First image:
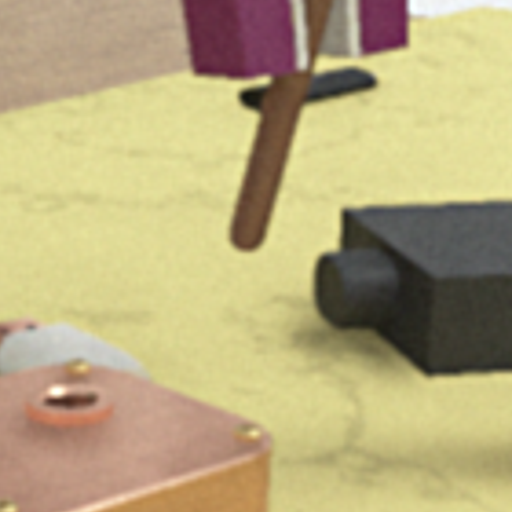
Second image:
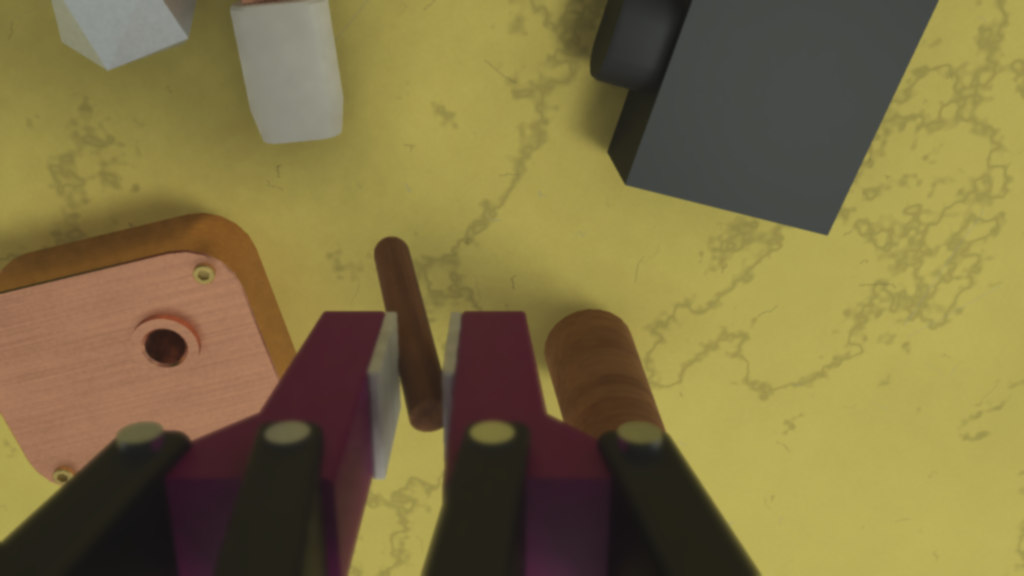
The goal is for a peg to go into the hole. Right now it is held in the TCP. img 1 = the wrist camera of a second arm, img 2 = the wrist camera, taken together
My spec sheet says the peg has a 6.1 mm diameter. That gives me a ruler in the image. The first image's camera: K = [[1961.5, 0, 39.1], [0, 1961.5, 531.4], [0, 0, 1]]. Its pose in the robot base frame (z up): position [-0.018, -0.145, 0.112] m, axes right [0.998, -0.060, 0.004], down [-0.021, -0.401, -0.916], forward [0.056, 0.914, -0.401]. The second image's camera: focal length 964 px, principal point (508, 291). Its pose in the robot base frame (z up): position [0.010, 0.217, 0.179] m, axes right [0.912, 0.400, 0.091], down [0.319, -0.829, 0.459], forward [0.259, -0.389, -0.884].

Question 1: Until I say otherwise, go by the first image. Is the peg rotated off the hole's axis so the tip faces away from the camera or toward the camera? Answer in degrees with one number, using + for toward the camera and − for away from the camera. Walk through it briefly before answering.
If it were straight, the peg would be seen about 75° from end-on
It's seen about 71° from end-on
Its rear end leans 75 - 71 = 4° toward the camera, so its tip points away from the camera
Answer: -4
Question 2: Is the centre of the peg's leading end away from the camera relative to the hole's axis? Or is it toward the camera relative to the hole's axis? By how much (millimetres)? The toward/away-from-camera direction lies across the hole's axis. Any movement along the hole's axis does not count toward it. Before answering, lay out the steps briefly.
The first image: tip at (242, 251), hole at (69, 398)
The second image: tip at (389, 244), hole at (164, 348)
Let g be the gap along the axis, d the offset away from the first image's camera, and s the offset to the right in the first image
s ≈ 24.8 mm
In the first image it looks 23.2 mm out along the axis: 0.94 g + 0.34 d - 0.02 s = 23.2
In the second image it looks -29.4 mm out along the axis: 0.55 g - 0.84 d + 0.04 s = -29.4
Solving: g = 9.8 mm, d = 42.6 mm
Answer: away, 42.6 mm
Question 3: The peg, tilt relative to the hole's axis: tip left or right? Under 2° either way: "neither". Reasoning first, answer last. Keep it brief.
Tip at (242, 251)
30 mm back along its center line: (294, 65)
If it were straight, that would be at (251, 57)
The difference has a component of 42.6 px right
At about 6.7 px/mm, that's 42.6 / 6.7 = 6.4 mm
Its rear end leans asin(6.4 / 30) = 12° that way, so its tip points left
Answer: left
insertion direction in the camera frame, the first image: [0.00, 0.92, 0.40]
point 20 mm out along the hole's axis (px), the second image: (137, 408)
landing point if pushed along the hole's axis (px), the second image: (390, 221)
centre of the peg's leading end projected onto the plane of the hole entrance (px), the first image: (239, 311)
